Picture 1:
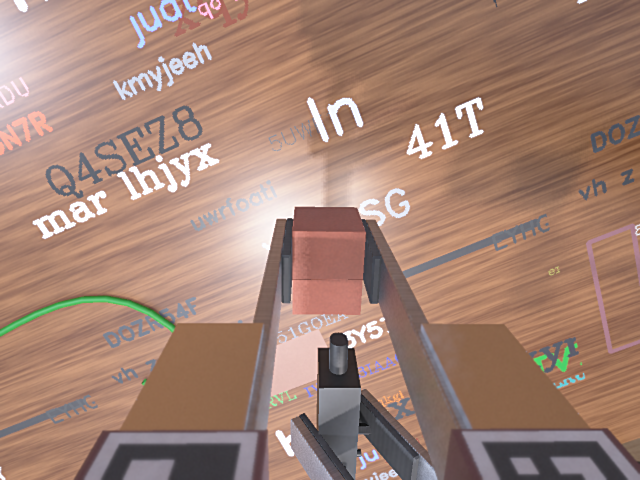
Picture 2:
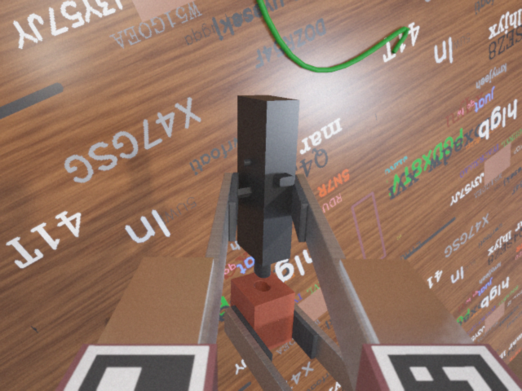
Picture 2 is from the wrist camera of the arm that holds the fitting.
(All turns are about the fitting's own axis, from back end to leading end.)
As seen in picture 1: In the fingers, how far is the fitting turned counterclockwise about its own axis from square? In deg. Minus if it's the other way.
-29
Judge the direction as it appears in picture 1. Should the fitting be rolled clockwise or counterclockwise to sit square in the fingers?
Counterclockwise
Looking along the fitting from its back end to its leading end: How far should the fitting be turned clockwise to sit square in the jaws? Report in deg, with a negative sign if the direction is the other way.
29
